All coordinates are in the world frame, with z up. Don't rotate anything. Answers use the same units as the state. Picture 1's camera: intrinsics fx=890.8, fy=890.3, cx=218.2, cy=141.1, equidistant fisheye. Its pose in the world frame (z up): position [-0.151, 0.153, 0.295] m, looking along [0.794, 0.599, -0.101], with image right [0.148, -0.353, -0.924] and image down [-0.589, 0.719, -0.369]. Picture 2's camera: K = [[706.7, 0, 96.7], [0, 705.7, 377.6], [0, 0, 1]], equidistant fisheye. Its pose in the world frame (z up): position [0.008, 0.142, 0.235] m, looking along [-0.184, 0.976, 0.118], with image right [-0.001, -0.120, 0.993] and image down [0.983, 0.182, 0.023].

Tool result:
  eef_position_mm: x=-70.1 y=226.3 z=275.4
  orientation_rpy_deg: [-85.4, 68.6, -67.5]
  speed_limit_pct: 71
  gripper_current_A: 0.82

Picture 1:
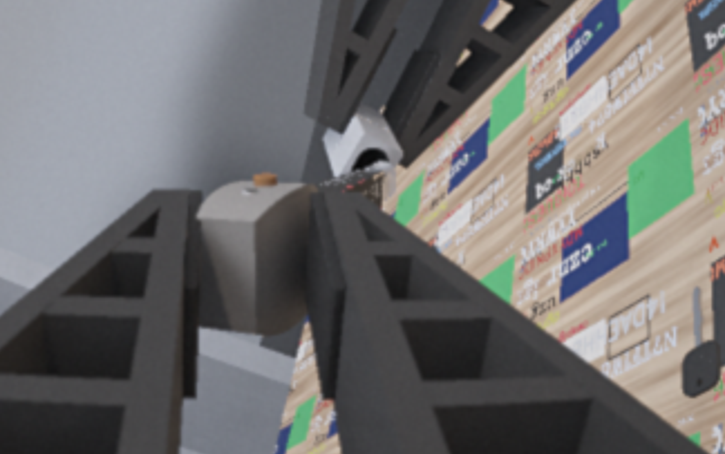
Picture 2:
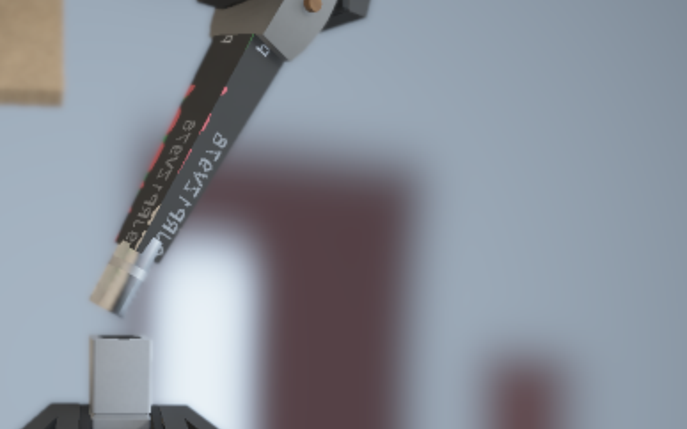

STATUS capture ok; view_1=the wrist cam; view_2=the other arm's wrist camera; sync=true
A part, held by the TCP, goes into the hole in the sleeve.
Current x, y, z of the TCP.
x=-70.1 y=226.3 z=275.4
